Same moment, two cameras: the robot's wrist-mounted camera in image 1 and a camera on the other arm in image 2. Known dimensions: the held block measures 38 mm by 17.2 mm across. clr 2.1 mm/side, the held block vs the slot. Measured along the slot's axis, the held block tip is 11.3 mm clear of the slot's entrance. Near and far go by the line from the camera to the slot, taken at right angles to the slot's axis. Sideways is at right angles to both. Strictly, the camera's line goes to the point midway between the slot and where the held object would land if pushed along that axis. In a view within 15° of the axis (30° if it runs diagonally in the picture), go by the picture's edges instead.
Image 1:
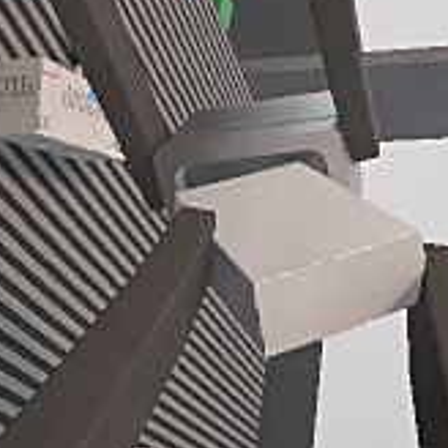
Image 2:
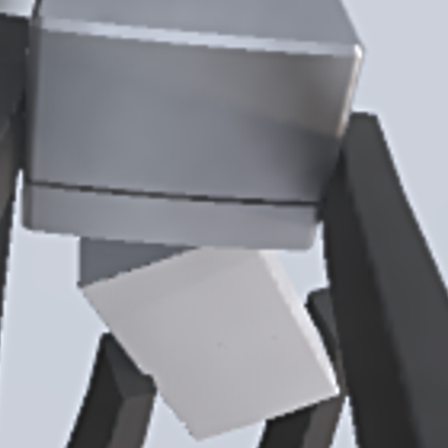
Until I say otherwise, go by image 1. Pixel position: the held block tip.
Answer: [243, 205]
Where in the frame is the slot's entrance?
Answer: [254, 197]
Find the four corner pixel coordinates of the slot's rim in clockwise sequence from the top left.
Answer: [179, 172], [318, 155], [330, 221], [195, 236]
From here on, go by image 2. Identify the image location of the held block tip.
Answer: [158, 233]
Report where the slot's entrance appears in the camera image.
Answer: [167, 186]
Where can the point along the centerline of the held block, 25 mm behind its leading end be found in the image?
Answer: [203, 305]
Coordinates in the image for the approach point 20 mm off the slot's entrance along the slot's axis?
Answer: [156, 254]
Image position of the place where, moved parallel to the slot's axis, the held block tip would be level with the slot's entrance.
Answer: [165, 193]
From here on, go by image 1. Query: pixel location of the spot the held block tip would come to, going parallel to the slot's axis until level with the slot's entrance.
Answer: [250, 190]
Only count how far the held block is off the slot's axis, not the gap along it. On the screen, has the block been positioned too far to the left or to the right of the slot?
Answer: It has been positioned too far to the left.
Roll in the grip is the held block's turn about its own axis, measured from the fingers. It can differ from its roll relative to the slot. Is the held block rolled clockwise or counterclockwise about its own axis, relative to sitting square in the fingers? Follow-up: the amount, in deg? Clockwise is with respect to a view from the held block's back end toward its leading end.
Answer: 17° counterclockwise
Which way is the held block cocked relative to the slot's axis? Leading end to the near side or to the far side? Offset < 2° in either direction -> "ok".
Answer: far side
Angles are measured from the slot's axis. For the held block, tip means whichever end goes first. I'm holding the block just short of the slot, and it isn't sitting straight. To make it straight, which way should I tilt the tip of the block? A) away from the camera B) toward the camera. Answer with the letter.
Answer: B
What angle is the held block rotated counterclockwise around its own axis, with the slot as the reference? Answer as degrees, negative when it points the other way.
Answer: -3
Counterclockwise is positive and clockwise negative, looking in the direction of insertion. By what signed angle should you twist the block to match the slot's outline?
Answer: +3°
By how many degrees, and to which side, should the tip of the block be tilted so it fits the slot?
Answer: 25° to the right
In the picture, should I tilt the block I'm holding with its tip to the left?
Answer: No
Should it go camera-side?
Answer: No.
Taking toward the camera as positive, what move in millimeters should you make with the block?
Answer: -1.8 mm
